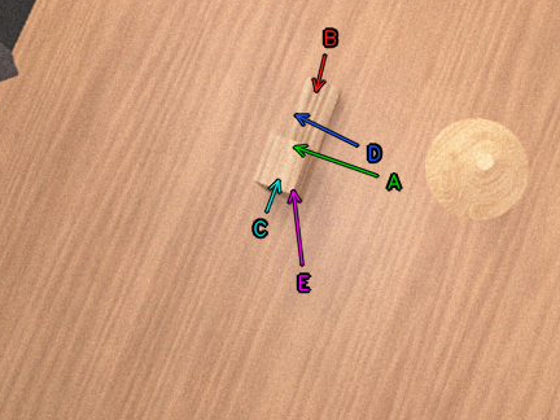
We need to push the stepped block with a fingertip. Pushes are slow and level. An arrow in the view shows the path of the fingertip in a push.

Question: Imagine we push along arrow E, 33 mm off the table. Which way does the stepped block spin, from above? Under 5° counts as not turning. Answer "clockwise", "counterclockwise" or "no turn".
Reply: no turn
